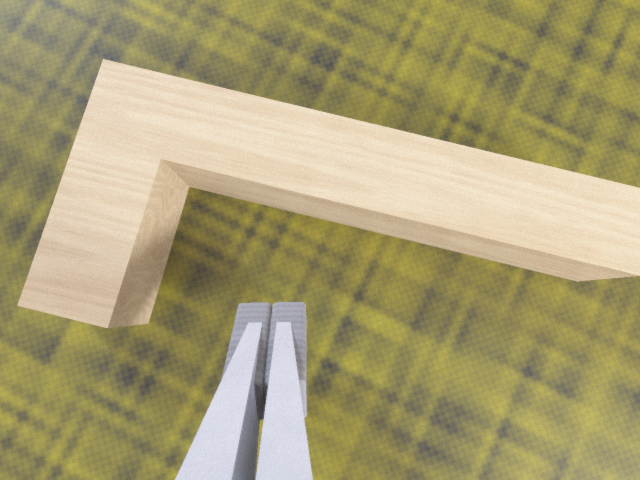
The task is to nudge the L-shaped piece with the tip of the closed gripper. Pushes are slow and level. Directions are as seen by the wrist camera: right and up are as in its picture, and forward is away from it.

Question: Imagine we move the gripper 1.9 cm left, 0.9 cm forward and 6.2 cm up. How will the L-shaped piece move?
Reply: It slides, and turns clockwise by about 20° (seen from above).
